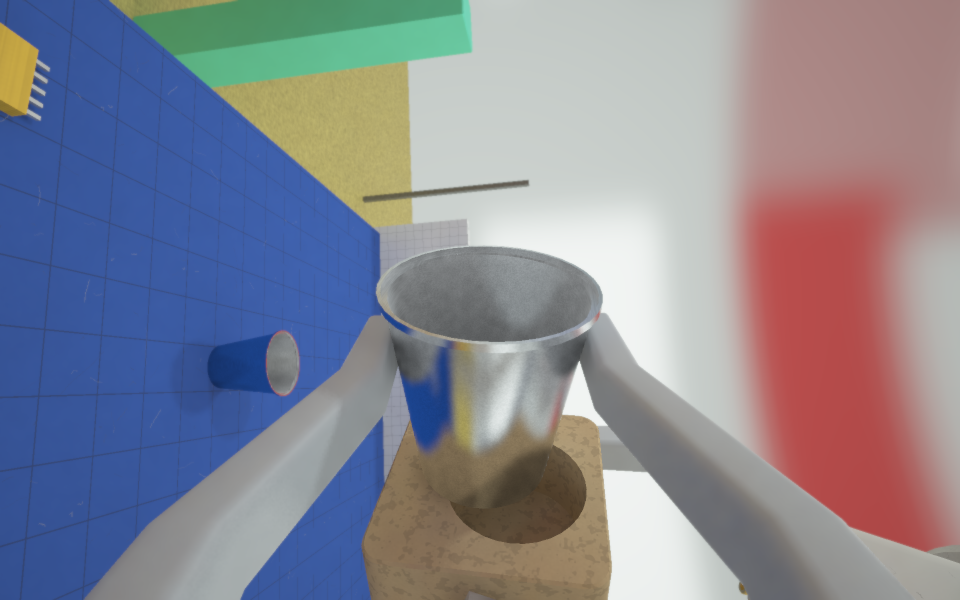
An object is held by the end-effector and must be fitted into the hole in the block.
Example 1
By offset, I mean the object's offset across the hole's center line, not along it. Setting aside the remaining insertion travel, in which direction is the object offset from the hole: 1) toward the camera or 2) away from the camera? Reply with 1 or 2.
2
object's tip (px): (483, 458)
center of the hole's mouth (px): (516, 483)
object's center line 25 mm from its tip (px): (485, 390)
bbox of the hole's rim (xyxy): [447, 435, 586, 543]
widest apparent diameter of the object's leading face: 124 px
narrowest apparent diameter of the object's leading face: 90 px
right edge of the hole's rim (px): (585, 483)
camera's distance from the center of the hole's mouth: 15.5 cm
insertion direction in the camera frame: [0.02, 0.89, 0.45]
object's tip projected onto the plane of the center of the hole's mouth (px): (483, 460)
